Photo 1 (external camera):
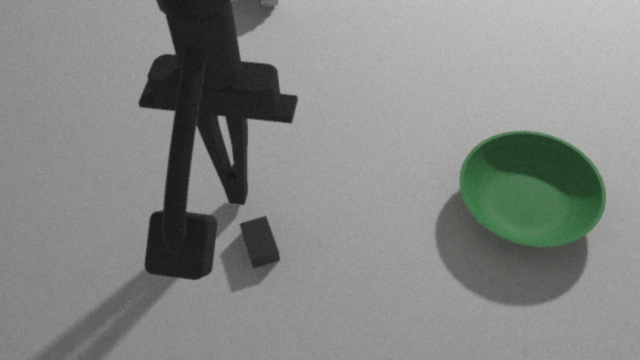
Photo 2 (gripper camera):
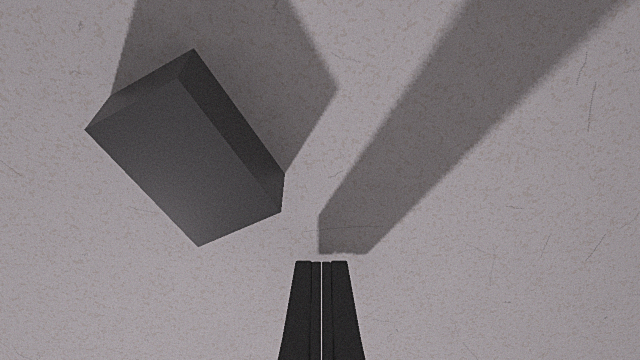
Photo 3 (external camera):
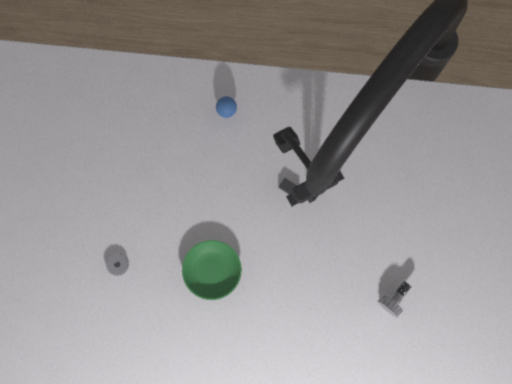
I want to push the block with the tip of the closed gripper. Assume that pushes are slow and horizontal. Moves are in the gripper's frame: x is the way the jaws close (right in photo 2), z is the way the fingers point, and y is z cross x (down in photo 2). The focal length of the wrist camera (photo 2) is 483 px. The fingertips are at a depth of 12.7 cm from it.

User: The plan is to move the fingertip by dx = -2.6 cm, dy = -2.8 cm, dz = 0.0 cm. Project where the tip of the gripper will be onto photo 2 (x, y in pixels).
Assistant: [210, 196]

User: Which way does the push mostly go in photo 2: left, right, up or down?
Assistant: left

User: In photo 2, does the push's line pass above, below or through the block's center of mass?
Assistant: Below it

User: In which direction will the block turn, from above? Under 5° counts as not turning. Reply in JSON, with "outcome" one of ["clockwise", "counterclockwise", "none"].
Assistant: {"outcome": "clockwise"}

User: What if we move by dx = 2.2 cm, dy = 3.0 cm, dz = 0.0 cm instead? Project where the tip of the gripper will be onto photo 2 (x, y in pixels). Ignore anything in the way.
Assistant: [393, 346]
